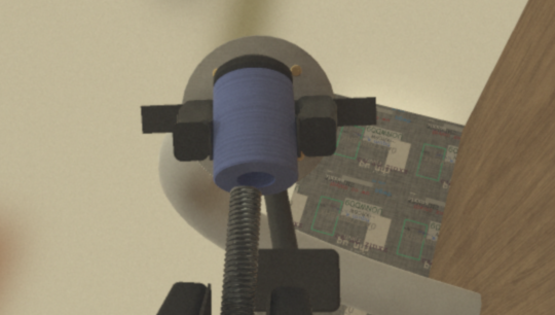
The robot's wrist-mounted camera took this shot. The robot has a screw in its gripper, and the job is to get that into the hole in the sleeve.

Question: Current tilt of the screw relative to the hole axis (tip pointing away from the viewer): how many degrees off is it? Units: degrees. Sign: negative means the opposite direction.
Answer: 3

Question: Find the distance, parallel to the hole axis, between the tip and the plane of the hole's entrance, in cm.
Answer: 0.16 cm

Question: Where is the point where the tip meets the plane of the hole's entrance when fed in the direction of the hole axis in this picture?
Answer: [246, 185]

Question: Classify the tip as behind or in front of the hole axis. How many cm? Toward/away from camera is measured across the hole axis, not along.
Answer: 0.33 cm behind

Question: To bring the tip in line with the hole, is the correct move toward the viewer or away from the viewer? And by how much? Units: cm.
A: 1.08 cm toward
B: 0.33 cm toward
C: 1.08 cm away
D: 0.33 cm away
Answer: B

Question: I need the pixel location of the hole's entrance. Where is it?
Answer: [256, 180]

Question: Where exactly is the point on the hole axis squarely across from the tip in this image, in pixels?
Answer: [256, 186]

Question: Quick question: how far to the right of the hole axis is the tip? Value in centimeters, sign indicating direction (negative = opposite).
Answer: -0.24

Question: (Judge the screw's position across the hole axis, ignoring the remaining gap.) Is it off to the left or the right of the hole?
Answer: left

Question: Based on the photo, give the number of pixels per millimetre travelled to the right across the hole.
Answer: 4.2

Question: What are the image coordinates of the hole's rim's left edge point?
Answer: [236, 180]

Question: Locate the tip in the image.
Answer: [246, 191]

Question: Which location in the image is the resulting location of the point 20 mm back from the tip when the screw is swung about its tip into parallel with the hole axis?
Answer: [247, 271]

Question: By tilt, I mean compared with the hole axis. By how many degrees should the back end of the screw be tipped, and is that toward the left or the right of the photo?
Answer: 5°, toward the right.

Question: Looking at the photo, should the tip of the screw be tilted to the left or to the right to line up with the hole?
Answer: To the left.
